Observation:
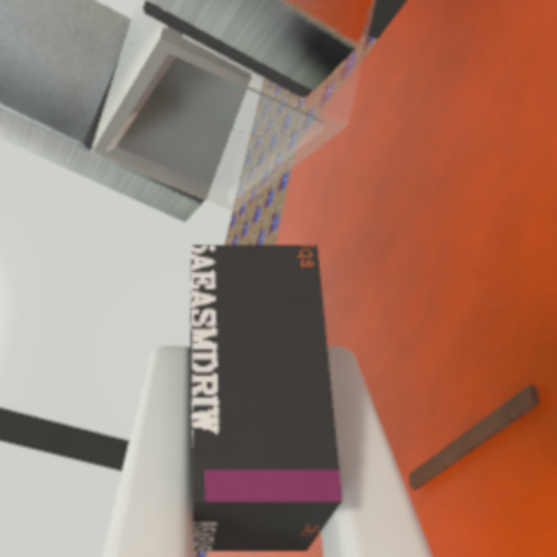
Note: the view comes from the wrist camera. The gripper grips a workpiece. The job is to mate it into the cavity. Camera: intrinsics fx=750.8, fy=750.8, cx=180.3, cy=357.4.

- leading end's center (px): [246, 296]
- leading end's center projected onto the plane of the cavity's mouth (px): [275, 178]
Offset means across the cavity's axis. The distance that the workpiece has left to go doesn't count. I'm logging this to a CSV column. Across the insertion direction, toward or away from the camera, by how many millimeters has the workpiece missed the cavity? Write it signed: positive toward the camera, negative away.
-4.5
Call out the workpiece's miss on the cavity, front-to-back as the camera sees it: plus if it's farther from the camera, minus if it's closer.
+4.5 mm
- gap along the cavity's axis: 15.3 mm
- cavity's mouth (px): [204, 141]
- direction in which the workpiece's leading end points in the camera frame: [0.00, -0.90, 0.44]
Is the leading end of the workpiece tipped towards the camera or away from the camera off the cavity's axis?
away
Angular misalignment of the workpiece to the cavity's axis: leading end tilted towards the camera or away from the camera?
away
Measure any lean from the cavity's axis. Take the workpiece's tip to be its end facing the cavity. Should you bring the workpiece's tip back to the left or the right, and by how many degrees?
The right, 13°
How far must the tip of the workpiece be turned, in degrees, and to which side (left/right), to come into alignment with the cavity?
13 degrees, right
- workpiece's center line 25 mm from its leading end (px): [256, 508]
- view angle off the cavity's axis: 61°
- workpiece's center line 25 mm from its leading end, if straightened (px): [195, 509]
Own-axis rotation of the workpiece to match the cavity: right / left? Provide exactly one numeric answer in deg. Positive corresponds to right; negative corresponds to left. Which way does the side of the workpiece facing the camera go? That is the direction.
22
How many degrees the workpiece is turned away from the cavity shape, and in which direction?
22° counterclockwise
